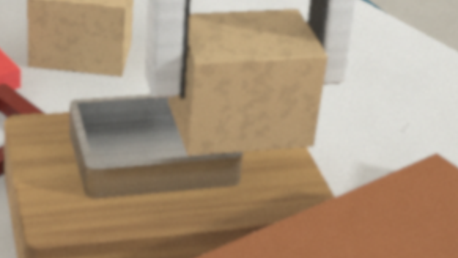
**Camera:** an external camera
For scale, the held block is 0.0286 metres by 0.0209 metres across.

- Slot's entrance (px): (154, 126)
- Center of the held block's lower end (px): (239, 124)
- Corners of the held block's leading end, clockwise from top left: (167, 102), (286, 95), (313, 147), (187, 156)
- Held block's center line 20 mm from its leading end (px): (247, 48)
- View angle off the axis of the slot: 56°
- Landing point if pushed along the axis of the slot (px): (236, 151)
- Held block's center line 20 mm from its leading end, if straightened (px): (247, 47)
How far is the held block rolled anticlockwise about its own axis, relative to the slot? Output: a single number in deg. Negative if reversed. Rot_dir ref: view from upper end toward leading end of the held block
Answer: -1
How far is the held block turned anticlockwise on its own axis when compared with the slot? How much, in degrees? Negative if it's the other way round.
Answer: -1
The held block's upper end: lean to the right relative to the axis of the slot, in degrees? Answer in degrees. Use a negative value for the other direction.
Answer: 0
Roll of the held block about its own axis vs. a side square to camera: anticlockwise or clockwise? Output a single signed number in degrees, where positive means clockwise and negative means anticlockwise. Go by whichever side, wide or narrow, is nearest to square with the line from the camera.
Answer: -18
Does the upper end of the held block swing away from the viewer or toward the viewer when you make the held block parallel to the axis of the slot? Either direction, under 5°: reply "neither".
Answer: neither
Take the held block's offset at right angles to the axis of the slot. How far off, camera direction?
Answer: 7 mm too close to the camera.
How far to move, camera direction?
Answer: 7 mm away from the camera.
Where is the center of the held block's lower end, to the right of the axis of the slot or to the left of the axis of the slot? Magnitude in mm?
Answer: Right, 19 mm
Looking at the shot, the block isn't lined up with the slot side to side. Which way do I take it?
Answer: Left
